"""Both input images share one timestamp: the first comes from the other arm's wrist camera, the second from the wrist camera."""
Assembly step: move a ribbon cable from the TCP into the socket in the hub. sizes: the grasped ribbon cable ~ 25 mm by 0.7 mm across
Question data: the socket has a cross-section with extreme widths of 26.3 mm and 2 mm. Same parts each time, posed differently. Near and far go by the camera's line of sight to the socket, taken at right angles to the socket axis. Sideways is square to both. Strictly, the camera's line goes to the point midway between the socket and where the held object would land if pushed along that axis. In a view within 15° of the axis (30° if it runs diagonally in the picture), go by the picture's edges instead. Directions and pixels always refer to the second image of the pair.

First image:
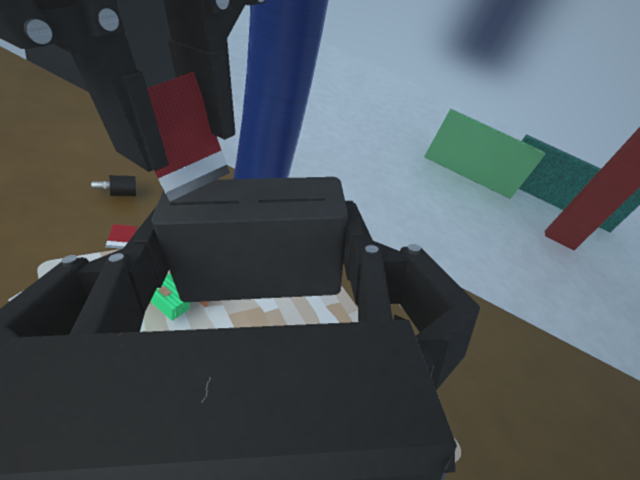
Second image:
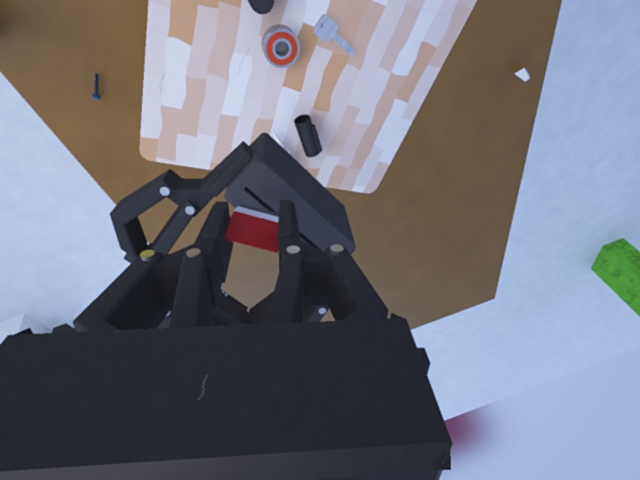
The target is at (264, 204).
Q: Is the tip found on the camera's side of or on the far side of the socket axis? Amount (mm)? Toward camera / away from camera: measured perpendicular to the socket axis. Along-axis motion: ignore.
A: Camera's side, 0.6 mm
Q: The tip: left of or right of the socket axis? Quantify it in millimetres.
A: Left, 0.2 mm
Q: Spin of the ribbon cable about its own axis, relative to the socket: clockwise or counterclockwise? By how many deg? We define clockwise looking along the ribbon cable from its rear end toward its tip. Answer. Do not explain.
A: Counterclockwise, 31.2°
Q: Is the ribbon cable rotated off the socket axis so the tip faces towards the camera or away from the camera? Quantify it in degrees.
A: Away, 5.8°
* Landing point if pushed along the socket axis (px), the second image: (264, 203)

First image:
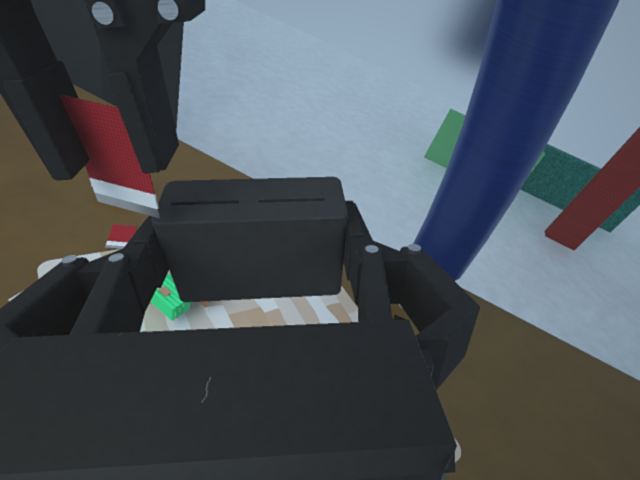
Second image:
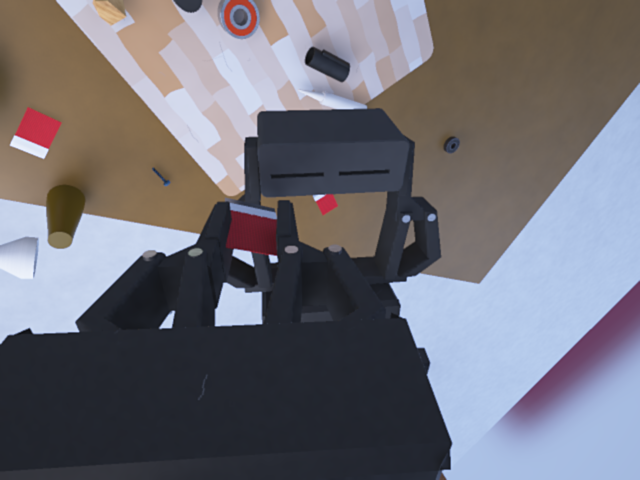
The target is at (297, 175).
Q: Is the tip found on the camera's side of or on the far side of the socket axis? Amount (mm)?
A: Far side, 10.6 mm
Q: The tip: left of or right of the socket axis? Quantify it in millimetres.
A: Left, 24.2 mm
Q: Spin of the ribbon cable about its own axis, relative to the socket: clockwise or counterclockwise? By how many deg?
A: Clockwise, 20.6°
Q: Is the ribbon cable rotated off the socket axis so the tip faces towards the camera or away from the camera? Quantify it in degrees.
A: 0.0°
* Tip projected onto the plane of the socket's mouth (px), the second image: (250, 197)

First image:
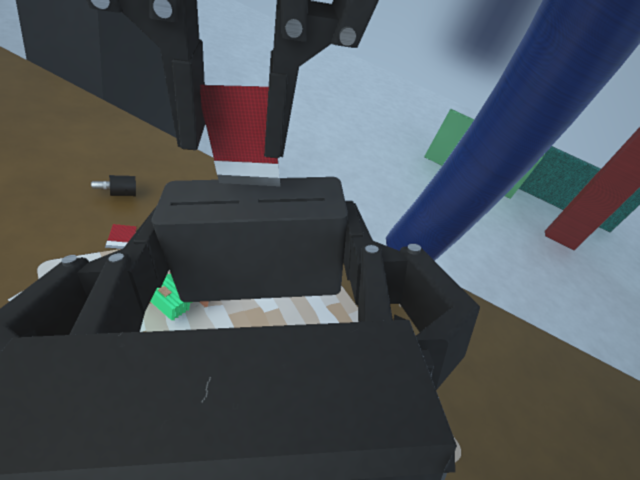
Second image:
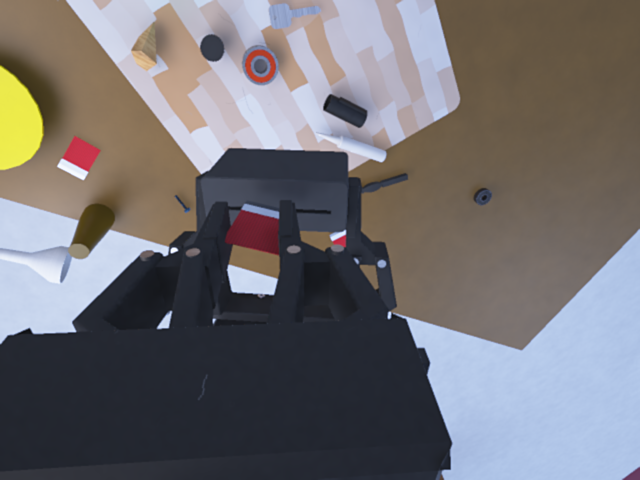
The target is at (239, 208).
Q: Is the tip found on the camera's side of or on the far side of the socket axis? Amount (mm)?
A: Camera's side, 11.7 mm
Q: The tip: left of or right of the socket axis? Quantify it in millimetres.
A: Right, 13.9 mm
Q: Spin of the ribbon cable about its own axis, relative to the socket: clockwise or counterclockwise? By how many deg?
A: Clockwise, 11.6°
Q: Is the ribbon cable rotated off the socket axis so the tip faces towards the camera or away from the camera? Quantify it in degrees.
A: Towards, 1.0°
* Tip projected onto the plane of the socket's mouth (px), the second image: (273, 202)
